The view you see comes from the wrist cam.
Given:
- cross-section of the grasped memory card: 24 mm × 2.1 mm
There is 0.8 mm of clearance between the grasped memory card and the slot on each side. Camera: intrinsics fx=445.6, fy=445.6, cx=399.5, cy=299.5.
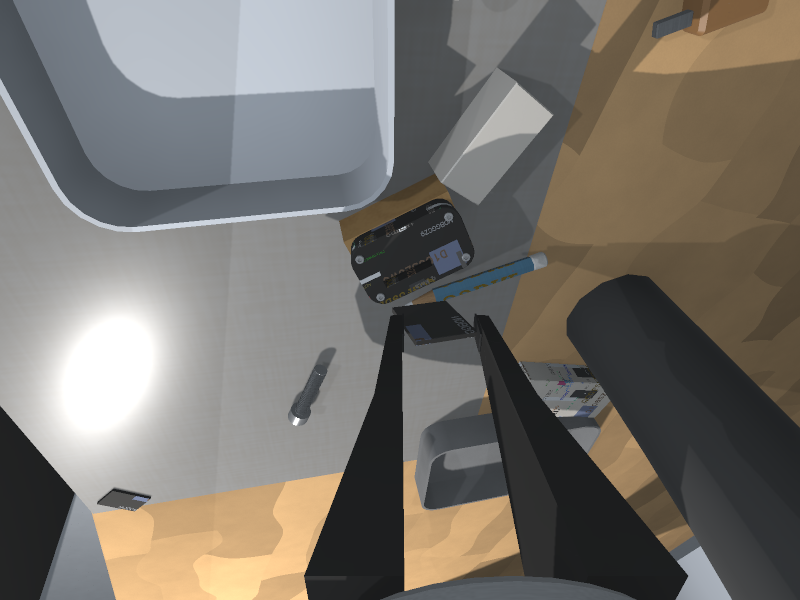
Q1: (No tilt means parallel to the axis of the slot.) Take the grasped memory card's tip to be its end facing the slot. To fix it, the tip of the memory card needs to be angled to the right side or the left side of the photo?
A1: It needs to be angled to the right side.
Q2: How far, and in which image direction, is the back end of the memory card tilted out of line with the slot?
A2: 12° to the right
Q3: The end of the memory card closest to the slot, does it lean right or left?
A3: It leans left.
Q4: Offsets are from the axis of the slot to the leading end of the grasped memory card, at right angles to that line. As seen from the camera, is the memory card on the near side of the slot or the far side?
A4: near
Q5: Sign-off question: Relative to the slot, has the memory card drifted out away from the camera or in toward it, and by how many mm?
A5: In toward the camera, 0.9 mm
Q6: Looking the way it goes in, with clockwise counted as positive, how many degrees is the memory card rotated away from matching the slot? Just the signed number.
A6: +25
